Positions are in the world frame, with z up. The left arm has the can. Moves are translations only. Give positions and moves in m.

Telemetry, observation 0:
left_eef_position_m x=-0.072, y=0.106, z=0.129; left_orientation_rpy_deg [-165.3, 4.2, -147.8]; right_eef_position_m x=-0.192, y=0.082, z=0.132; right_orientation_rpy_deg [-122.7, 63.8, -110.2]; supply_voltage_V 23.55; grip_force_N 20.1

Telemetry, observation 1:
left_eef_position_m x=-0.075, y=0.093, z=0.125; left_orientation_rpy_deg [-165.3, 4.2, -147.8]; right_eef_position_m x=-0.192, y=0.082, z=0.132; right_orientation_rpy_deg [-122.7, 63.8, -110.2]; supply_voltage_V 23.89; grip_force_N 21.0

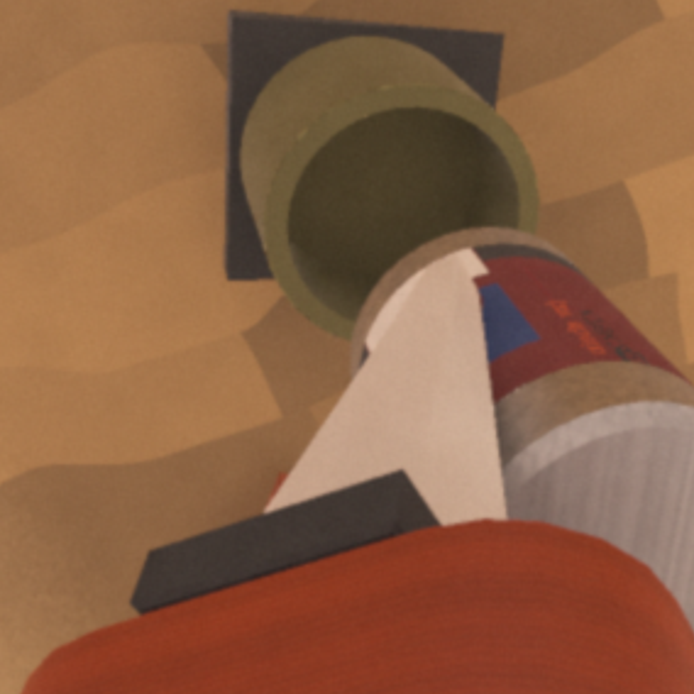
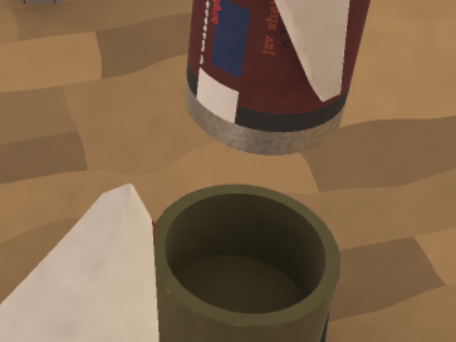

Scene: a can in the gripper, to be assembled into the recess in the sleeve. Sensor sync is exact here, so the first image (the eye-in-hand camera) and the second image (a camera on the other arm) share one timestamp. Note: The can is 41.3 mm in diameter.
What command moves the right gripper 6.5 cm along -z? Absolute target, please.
x=-0.192, y=0.082, z=0.067
